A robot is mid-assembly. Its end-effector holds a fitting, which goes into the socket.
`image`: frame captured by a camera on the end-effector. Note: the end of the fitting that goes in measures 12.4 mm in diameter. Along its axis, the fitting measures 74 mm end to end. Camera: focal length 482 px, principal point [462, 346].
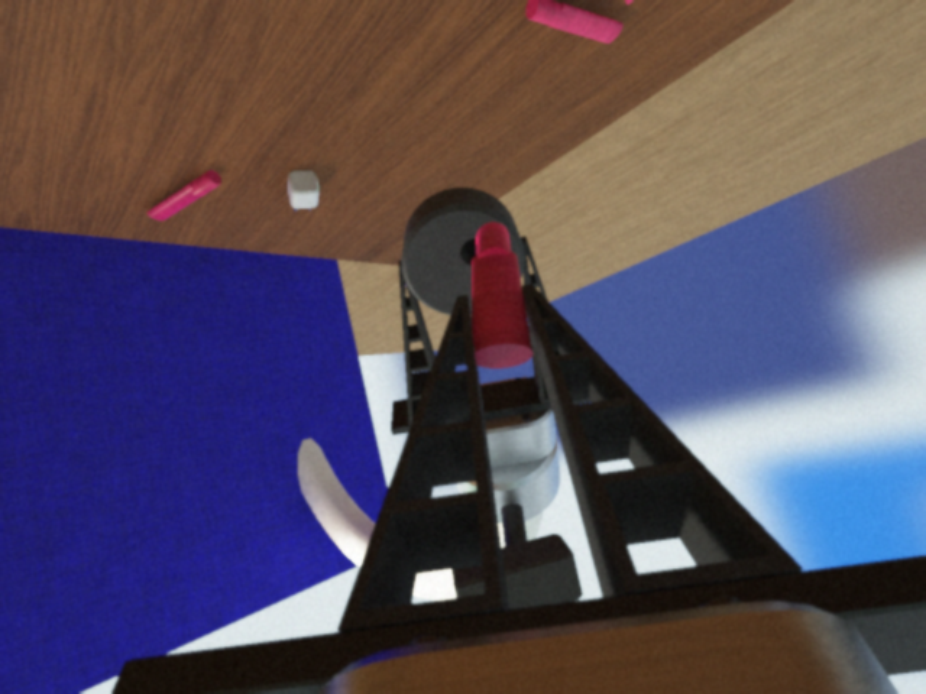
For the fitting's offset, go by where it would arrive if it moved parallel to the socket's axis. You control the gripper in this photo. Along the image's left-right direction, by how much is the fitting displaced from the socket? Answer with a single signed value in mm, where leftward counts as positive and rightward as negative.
-7.9 mm

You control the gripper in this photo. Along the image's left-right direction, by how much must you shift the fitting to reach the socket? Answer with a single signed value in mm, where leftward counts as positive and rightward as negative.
+7.9 mm

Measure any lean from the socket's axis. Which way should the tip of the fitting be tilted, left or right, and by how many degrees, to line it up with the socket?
Left, 4 degrees

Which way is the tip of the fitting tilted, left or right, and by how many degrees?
Right, 4 degrees

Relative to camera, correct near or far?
Far
